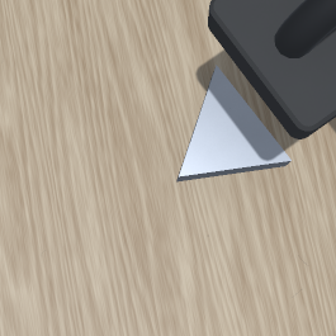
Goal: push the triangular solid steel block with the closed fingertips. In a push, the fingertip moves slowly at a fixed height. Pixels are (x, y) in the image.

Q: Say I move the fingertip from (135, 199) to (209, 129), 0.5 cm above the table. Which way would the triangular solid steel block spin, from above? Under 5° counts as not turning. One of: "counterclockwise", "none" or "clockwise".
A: none
